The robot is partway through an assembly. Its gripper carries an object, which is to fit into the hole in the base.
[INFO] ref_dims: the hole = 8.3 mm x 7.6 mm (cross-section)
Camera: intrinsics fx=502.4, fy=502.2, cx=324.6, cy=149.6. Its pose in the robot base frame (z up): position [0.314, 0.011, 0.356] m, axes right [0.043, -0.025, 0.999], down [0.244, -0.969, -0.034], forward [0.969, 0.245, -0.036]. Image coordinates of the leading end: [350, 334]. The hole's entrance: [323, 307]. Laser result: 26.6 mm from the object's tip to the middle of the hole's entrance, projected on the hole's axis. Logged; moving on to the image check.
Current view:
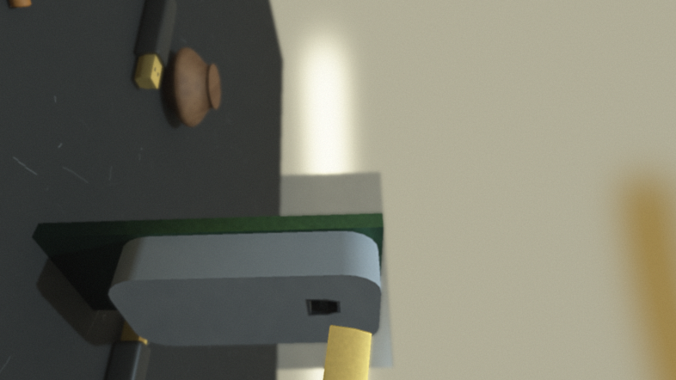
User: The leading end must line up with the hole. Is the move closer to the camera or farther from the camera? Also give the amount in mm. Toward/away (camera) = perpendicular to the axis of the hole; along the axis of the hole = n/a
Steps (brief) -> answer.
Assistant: Leading end at [350, 334], hole at [323, 307]
Gap along the axis ≈ 26.6 mm
Pushed straight in, it lands at [346, 213]
Its miss has a component of 92.3 px closer to the camera
Scale that way ≈ 2.13 px/mm
Offset = 92.3 / 2.13 = 43.3 mm
Answer: Farther, 43.3 mm
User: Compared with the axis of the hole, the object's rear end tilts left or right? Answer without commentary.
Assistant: Left
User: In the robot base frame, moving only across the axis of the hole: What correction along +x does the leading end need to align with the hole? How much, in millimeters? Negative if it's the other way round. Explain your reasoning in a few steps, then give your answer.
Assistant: Move right ≈ -5.7 mm, along [0.03, -0.02, 1.00]
Move farther from the camera ≈ 43.3 mm, along [0.87, -0.49, -0.03]
x: -5.7 × 0.03 + 43.3 × 0.87 = 37.5 mm
Answer: 37.5
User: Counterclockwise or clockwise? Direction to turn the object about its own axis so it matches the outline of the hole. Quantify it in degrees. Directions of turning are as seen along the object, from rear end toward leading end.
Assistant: Counterclockwise, 3°
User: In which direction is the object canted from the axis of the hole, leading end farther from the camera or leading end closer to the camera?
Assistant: Closer
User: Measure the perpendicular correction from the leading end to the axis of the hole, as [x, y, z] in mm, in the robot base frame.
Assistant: [37.5, -21.3, -7.0]
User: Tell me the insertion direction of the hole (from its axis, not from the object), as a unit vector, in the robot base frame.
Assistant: [0.49, 0.87, 0.00]
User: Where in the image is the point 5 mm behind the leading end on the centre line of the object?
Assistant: [347, 363]
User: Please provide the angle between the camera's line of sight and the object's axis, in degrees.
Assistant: 73°
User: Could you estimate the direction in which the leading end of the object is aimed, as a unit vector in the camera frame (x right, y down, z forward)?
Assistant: [0.14, -0.79, 0.59]
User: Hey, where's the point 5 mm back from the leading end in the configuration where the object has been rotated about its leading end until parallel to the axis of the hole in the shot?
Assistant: [351, 362]
